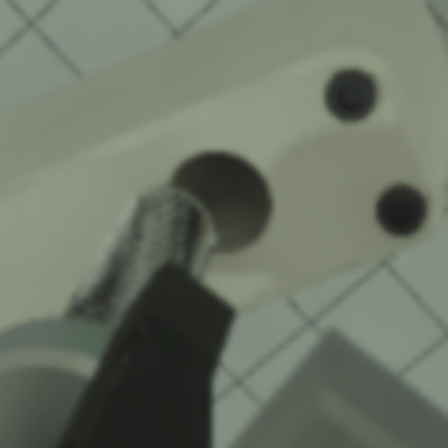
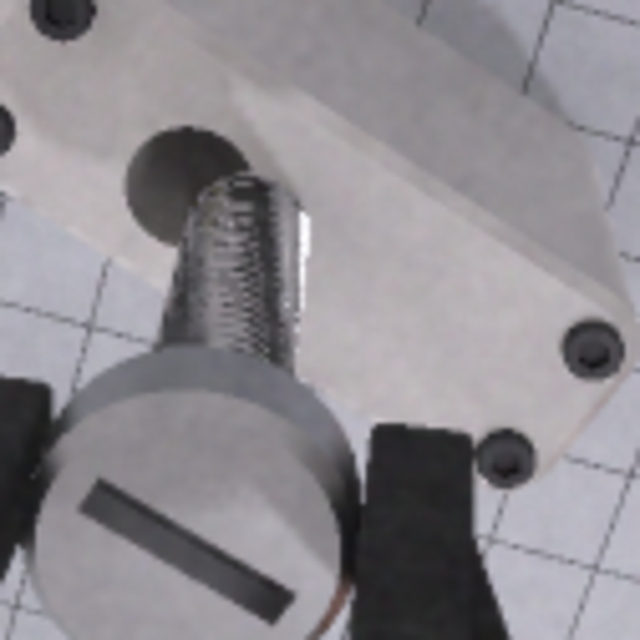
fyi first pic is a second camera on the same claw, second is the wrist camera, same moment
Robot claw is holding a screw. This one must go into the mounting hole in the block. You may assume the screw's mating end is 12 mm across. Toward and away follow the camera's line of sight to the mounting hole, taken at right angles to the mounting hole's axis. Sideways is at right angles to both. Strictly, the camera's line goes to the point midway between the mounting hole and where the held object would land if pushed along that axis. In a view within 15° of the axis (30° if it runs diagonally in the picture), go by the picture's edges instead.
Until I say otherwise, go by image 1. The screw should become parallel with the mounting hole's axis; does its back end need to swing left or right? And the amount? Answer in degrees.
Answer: 0°
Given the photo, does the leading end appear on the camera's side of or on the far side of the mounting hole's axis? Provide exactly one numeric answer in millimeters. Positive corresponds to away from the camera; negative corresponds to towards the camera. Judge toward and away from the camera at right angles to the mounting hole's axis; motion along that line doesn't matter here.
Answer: 6
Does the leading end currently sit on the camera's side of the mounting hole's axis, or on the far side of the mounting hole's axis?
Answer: far side
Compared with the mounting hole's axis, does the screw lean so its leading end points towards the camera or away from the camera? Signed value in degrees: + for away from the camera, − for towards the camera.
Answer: -1
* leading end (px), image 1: (167, 233)
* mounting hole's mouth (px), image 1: (218, 202)
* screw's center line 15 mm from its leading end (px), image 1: (144, 280)
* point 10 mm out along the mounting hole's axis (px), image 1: (206, 230)
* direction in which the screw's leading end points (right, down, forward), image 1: [0.07, -0.39, 0.92]
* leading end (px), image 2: (248, 227)
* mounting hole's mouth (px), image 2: (189, 188)
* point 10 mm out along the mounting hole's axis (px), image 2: (176, 225)
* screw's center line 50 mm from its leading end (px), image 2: (202, 476)
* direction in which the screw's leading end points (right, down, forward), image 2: [0.03, -0.29, 0.96]
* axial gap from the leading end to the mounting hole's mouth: 2 mm
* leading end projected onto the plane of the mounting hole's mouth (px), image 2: (250, 220)
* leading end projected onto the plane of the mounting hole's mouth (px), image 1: (170, 227)
